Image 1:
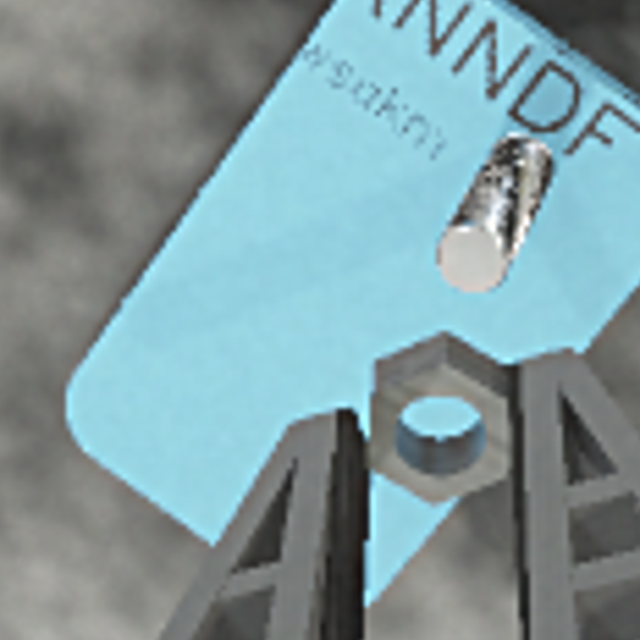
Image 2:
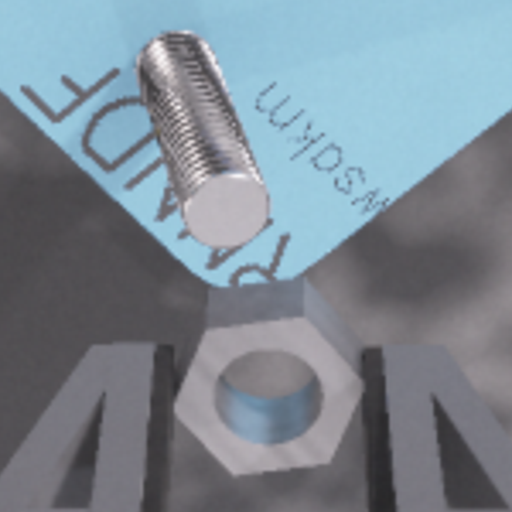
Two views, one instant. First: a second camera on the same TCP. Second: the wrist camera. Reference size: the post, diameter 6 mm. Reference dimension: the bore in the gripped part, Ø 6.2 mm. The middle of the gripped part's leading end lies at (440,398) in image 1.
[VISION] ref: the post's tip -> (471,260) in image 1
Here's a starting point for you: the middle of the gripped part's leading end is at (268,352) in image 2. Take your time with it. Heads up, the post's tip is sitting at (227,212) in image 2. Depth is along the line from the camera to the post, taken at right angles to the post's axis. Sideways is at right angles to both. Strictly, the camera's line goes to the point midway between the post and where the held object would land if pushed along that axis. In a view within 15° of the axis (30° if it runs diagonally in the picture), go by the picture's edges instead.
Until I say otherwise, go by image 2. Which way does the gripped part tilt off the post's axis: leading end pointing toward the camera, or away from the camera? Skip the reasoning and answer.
Away
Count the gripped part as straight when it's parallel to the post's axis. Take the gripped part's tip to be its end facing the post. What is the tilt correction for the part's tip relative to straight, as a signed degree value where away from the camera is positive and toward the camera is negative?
-8.9°
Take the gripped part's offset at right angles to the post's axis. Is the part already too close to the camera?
Yes
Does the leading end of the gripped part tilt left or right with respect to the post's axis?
Right
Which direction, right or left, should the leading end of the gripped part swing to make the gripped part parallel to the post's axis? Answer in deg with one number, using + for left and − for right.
9.6
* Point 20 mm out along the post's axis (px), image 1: (410,377)
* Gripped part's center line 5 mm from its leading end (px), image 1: (440,435)
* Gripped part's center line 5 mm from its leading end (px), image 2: (268,396)
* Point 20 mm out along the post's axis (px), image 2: (292,393)
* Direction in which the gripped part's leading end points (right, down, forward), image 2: [0.01, -0.39, 0.92]
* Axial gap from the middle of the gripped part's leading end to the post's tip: 18.9 mm
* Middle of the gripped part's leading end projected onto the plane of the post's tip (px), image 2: (209,183)
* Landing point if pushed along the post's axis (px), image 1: (495,285)
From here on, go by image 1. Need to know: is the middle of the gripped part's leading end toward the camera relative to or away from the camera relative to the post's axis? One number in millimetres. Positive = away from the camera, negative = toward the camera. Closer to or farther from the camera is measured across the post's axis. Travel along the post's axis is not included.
1.0
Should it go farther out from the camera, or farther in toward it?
Farther in toward the camera, 1.0 mm.
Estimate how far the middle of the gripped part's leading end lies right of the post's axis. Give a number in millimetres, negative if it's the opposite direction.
2.5
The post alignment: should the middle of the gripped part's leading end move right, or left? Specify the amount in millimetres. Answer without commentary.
2.5 mm left
